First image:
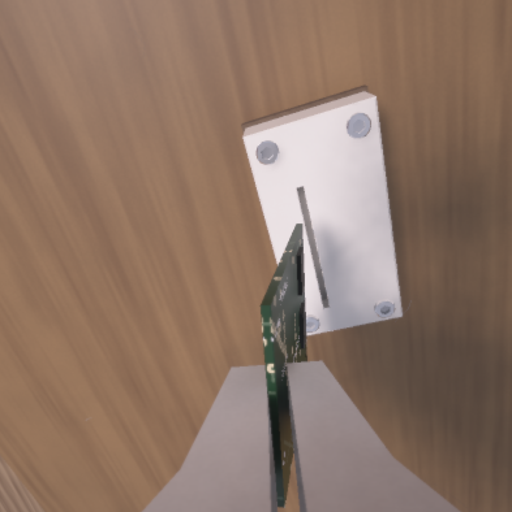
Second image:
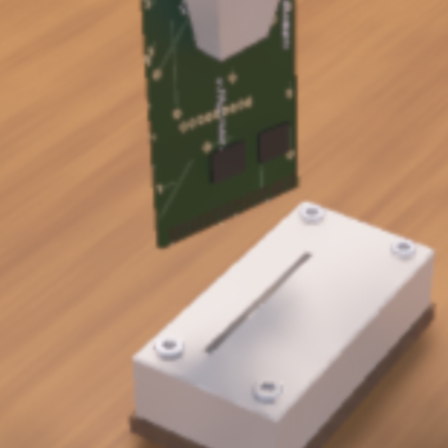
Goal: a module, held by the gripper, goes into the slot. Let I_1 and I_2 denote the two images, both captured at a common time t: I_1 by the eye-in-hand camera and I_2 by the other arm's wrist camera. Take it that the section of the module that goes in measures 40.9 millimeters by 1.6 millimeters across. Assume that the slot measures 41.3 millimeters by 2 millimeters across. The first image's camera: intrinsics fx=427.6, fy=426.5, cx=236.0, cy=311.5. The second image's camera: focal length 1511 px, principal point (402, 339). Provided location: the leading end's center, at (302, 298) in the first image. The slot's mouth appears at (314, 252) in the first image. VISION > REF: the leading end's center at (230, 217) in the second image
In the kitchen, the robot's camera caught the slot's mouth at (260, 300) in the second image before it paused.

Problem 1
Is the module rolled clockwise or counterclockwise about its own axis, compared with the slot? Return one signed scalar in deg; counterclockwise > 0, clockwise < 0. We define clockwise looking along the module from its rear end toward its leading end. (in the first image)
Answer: -10

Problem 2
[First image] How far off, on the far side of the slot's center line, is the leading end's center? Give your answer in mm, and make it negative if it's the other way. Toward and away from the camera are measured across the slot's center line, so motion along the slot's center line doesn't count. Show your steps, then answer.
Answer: The first image: leading end at (302, 298), slot at (314, 252)
The second image: leading end at (230, 217), slot at (260, 300)
Let g be the gap along the axis, d the offset away from the first image's camera, and s the offset to the right in the first image
s ≈ -5.7 mm
In the first image it looks 11.2 mm out along the axis: 0.41 g + 0.91 d + 0.05 s = 11.2
In the second image it looks 17.4 mm out along the axis: 0.78 g - 0.51 d - 0.36 s = 17.4
Solving: g = 21.6 mm, d = 2.9 mm
Answer: 2.9

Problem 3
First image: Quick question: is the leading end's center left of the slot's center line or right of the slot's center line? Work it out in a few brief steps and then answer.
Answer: Leading end at (302, 298), slot at (314, 252)
Gap along the axis ≈ 21.6 mm
Pushed straight in, it lands at (297, 264)
Its miss has a component of 18.6 px left
Scale that way ≈ 3.28 px/mm
Offset = 18.6 / 3.28 = 5.7 mm
Answer: Left

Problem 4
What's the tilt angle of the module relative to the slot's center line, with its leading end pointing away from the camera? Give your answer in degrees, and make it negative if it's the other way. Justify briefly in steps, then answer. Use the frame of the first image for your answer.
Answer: Leading end at (302, 298)
50 mm back along its center line: (274, 414)
If it were straight, that would be at (321, 442)
The difference has a component of 28.9 px towards the camera
At about 4.27 px/mm, that's 28.9 / 4.27 = 6.8 mm
Its rear end leans asin(6.8 / 50) = 8° that way, so its leading end points away from the camera
Answer: 8

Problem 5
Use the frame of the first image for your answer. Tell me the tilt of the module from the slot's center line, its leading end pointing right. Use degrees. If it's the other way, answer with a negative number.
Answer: 8

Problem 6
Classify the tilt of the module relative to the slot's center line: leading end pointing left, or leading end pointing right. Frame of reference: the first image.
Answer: Right

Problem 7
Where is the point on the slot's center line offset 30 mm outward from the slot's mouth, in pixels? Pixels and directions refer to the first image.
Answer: (325, 300)

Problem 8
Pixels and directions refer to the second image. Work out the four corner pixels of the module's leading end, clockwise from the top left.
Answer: (157, 248), (292, 186), (298, 188), (162, 250)

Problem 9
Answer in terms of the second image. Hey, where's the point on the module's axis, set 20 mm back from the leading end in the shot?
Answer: (227, 127)

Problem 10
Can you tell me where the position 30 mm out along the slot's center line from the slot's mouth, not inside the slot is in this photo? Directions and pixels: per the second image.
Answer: (261, 186)

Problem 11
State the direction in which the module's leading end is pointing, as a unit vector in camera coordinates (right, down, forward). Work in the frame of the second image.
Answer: [-0.02, 0.87, 0.49]

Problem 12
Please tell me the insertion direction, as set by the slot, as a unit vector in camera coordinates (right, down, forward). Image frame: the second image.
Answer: [-0.07, 0.76, 0.64]

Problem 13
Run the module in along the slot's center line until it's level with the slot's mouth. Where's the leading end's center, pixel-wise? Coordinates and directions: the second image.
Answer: (231, 297)

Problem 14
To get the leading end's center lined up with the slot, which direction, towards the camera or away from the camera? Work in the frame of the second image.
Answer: Towards

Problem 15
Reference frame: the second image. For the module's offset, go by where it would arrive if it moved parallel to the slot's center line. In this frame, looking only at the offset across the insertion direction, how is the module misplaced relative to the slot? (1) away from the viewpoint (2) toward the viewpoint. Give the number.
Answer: 1

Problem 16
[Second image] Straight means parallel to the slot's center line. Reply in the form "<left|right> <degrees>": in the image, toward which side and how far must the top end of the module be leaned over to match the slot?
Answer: right 2

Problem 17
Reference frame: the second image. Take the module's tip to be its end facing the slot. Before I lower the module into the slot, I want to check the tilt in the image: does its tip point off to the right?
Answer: Yes
